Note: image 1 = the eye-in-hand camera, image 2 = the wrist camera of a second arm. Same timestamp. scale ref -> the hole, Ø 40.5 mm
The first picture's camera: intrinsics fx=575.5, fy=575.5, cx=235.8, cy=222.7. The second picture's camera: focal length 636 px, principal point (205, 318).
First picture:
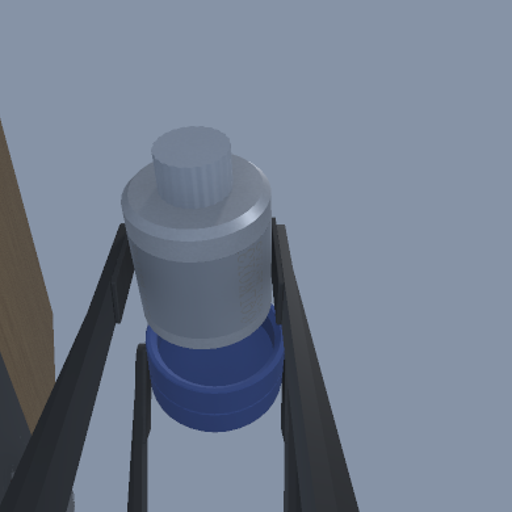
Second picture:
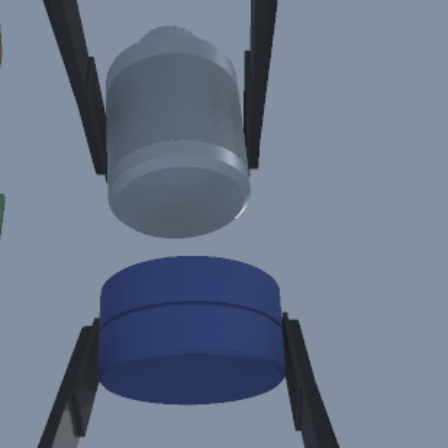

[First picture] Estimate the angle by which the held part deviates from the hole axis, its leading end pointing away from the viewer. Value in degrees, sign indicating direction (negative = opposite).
-1
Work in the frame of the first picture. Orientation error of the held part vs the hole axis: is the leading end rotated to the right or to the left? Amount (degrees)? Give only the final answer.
3° right
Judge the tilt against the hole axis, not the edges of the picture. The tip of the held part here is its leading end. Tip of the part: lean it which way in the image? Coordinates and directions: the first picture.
Left
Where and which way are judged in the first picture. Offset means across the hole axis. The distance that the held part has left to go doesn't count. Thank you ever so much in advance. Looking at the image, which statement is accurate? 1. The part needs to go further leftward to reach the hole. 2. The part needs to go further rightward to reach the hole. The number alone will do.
2
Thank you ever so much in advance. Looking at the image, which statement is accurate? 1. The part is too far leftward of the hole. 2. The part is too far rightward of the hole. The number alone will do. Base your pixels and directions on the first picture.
1
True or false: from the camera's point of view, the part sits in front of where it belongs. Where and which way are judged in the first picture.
True
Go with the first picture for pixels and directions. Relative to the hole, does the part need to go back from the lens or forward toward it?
Back from the lens, 7.6 mm.
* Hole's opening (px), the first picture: (215, 331)
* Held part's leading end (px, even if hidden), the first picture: (207, 302)
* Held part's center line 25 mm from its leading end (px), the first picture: (201, 240)
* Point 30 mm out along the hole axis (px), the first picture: (214, 269)
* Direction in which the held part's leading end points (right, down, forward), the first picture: [0.04, 0.77, 0.63]
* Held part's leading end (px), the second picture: (180, 205)
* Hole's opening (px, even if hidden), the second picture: (190, 296)
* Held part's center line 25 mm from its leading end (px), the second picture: (175, 131)
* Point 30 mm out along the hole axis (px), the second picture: (189, 200)
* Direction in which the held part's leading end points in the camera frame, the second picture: [0.08, 0.92, -0.39]
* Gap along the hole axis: 23.4 mm
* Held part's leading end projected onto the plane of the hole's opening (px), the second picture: (181, 284)
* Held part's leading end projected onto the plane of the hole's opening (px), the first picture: (209, 350)
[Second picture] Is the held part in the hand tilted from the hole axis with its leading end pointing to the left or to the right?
Right
